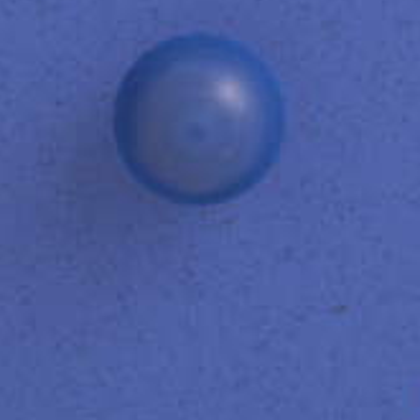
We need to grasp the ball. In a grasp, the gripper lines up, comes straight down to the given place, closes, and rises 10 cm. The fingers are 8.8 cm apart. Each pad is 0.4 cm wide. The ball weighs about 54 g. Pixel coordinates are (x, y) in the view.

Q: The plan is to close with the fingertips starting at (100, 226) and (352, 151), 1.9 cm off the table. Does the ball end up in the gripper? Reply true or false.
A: false
